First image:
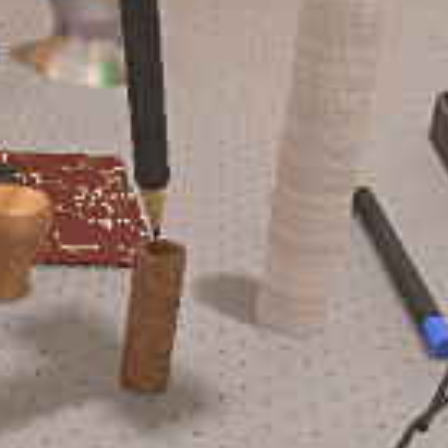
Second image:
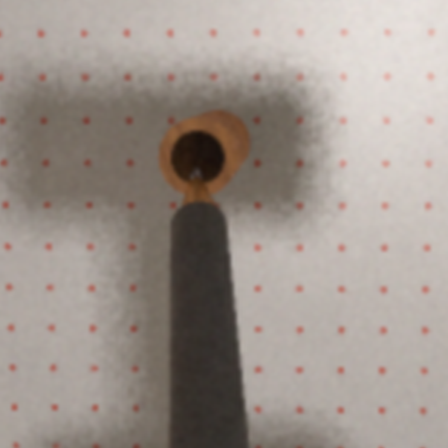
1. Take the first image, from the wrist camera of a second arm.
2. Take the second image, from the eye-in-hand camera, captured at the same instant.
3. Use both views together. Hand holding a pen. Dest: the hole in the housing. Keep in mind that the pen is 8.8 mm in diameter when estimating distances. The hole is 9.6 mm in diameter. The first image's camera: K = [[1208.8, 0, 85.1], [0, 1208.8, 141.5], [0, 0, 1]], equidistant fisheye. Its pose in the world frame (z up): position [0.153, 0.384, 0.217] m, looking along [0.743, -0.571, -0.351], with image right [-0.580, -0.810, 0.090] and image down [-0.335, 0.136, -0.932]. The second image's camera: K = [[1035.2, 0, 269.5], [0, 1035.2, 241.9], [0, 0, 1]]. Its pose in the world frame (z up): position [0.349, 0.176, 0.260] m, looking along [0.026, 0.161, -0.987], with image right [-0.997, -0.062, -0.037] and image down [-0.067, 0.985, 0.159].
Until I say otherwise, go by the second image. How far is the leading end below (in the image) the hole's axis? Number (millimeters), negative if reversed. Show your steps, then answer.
Leading end at (196, 171), hole at (197, 157)
Gap along the axis ≈ 2.9 mm
Pushed straight in, it lands at (198, 169)
Its miss has a component of 11.9 px down in the image
Scale that way ≈ 5.79 px/mm
Offset = 11.9 / 5.79 = 2.1 mm
Answer: 2.1
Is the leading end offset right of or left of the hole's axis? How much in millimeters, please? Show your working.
Leading end at (196, 171), hole at (197, 157)
Gap along the axis ≈ 2.9 mm
Pushed straight in, it lands at (198, 169)
Its miss has a component of 0.4 px right
Scale that way ≈ 5.77 px/mm
Offset = 0.4 / 5.77 = 0.1 mm
Answer: right, 0.1 mm
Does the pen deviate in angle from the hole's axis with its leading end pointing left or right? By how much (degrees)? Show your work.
Leading end at (196, 171)
50 mm back along its center line: (203, 330)
If it were straight, that would be at (152, 208)
The difference has a component of 46.1 px right
At about 7.97 px/mm, that's 46.1 / 7.97 = 5.8 mm
Its back end leans asin(5.8 / 50) = 7° that way, so its leading end points left
Answer: left, 7 deg
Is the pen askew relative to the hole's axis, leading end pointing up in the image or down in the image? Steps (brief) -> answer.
Leading end at (196, 171)
50 mm back along its center line: (203, 330)
If it were straight, that would be at (152, 208)
The difference has a component of 126.5 px down in the image
At about 7.87 px/mm, that's 126.5 / 7.87 = 16.1 mm
Its back end leans asin(16.1 / 50) = 19° that way, so its leading end points up in the image
Answer: up
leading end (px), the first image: (156, 241)
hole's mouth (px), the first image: (161, 249)
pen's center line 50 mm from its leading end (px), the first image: (145, 84)
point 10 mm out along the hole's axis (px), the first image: (165, 214)
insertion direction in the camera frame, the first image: [-0.09, 0.93, 0.35]
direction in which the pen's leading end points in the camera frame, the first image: [0.09, 0.79, 0.61]
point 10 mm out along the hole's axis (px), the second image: (191, 162)
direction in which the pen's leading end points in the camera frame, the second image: [-0.08, -0.47, 0.88]
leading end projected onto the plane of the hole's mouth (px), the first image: (155, 251)
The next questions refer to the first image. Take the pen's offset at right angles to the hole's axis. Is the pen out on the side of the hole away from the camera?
No
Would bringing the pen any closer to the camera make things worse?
Yes
